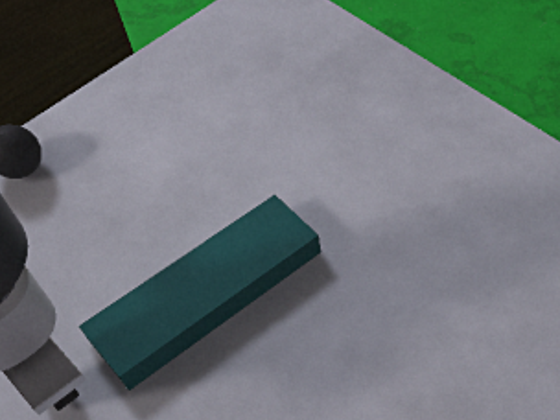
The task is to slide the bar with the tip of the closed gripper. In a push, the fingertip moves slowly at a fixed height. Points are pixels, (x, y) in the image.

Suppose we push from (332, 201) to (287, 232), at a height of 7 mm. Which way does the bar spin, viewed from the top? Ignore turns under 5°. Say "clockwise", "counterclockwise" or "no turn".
no turn
